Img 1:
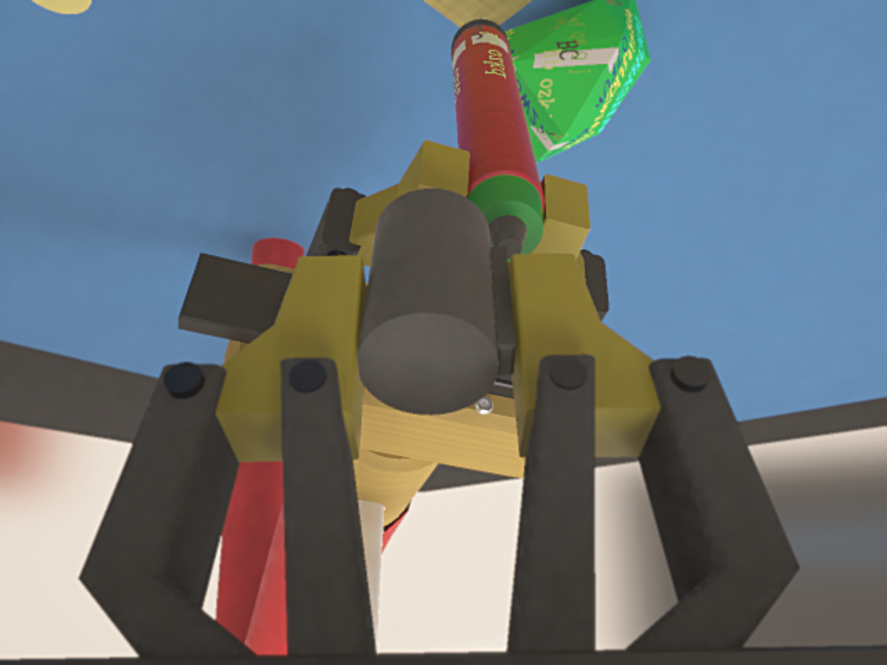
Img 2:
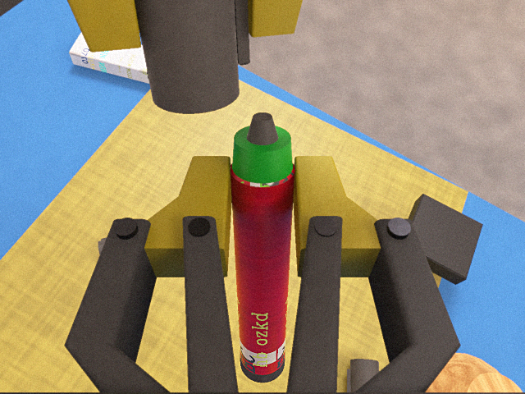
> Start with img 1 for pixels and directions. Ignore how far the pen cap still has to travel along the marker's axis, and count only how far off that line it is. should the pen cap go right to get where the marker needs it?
yes
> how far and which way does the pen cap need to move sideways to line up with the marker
13.0 mm right
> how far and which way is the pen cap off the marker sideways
13.0 mm left
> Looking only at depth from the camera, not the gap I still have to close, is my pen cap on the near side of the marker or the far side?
It's on the near side.
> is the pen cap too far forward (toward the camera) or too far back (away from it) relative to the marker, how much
too far forward, 6.8 mm
